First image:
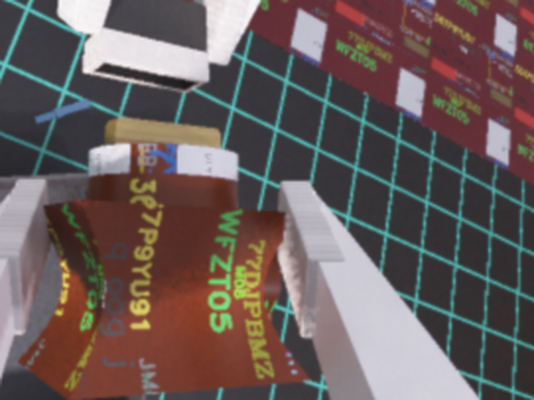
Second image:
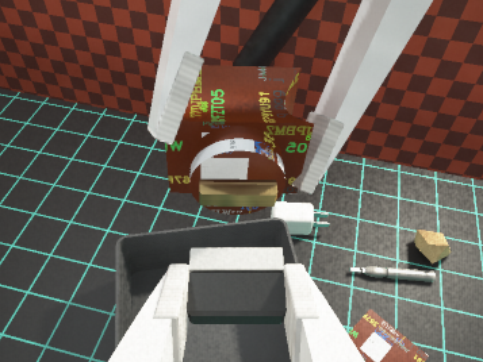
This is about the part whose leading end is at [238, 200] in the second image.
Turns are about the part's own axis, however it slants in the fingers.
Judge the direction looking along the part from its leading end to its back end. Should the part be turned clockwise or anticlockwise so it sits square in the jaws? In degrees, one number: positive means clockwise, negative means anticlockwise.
26
